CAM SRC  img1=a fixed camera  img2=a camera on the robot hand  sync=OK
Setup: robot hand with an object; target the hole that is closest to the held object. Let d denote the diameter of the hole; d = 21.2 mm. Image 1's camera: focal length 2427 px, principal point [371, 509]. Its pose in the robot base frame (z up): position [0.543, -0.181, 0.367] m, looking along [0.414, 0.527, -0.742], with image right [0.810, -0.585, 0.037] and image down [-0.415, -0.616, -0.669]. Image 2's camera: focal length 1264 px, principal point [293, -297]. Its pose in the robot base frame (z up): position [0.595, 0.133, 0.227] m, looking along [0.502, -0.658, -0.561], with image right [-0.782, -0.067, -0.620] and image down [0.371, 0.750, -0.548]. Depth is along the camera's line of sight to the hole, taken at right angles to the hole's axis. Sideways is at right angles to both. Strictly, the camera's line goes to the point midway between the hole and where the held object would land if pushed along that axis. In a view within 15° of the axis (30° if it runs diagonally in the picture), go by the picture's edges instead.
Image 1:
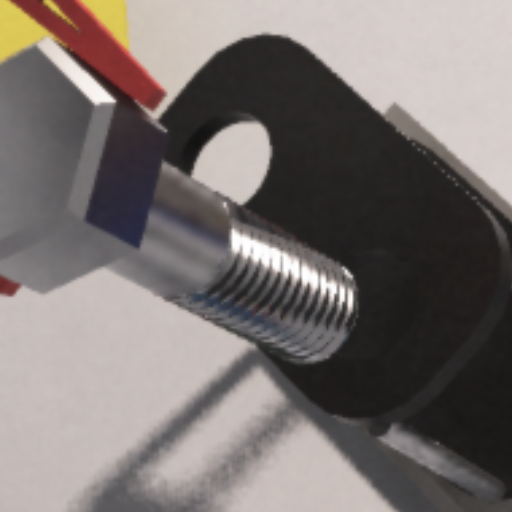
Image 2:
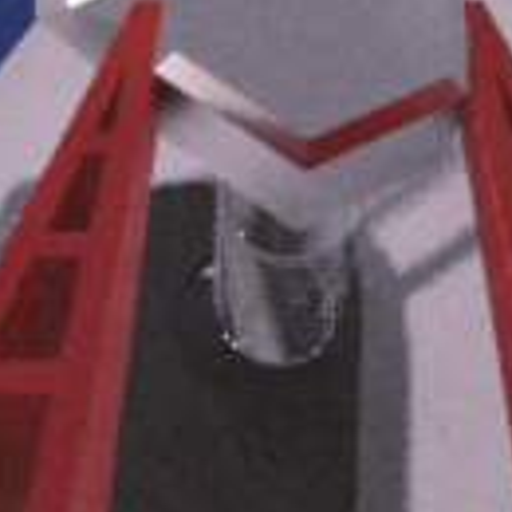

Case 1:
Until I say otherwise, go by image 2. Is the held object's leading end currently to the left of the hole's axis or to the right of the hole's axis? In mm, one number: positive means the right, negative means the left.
7

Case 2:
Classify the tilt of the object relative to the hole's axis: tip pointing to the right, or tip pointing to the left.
left

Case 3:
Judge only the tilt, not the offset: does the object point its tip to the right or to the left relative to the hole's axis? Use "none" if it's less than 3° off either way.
none

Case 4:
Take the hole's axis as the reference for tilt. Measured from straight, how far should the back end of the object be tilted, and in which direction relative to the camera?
2°, toward the camera

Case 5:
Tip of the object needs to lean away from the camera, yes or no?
Yes

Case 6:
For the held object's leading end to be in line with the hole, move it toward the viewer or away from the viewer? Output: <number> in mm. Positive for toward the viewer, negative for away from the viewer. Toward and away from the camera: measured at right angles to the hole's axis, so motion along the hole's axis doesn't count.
-1
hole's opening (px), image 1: [367, 304]
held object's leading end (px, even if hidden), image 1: [314, 312]
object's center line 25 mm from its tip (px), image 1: [240, 272]
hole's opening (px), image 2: [237, 317]
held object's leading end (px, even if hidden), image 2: [278, 299]
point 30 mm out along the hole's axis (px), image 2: [234, 256]
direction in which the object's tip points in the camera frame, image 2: [-0.05, 0.69, 0.72]
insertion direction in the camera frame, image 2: [-0.01, 0.66, 0.75]
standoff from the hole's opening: 11 mm
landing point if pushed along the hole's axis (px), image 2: [278, 320]
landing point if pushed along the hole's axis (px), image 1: [344, 332]

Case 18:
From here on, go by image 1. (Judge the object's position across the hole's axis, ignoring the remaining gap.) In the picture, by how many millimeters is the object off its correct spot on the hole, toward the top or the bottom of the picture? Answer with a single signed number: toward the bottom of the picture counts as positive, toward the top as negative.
+6 mm
